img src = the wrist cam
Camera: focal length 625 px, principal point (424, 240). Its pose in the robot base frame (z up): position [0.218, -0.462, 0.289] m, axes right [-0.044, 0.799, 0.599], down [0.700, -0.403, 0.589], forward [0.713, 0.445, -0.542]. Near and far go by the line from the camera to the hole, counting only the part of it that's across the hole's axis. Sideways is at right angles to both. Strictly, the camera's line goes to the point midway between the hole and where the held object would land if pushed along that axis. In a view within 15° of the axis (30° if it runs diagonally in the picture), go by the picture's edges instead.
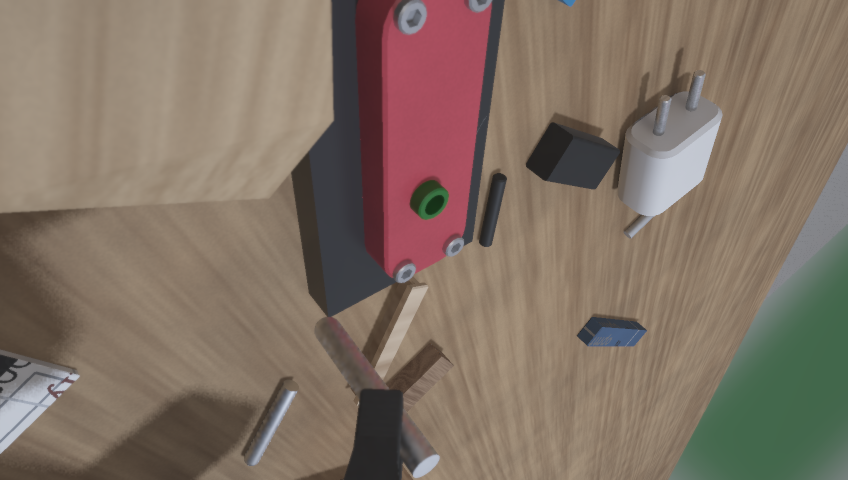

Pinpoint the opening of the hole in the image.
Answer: (434, 205)
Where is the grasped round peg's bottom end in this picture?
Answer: (321, 321)
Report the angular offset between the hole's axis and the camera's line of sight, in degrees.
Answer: 56 degrees
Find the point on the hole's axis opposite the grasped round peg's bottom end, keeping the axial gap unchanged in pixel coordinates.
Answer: (472, 239)
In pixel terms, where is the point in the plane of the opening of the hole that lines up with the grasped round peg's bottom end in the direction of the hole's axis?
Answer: (287, 277)
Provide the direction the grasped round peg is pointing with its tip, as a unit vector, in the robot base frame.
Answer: [0.04, 0.04, -1.00]
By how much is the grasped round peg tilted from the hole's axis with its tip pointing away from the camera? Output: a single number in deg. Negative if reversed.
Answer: +3
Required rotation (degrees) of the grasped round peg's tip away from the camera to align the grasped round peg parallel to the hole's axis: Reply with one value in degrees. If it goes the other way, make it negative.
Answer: -3
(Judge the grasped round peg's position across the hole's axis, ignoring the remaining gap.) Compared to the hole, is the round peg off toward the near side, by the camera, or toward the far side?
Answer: Toward the near side, 18.5 mm.
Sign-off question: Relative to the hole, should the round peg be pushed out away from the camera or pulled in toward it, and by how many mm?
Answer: Out away from the camera, 18.5 mm
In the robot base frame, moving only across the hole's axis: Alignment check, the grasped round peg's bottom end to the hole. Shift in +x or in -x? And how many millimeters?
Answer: -x, 0.6 mm
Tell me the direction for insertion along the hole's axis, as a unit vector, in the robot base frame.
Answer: [0.00, 0.00, -1.00]
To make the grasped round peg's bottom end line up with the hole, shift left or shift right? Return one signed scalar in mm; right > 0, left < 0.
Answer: +37.0
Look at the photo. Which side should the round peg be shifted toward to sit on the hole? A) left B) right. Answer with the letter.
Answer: B
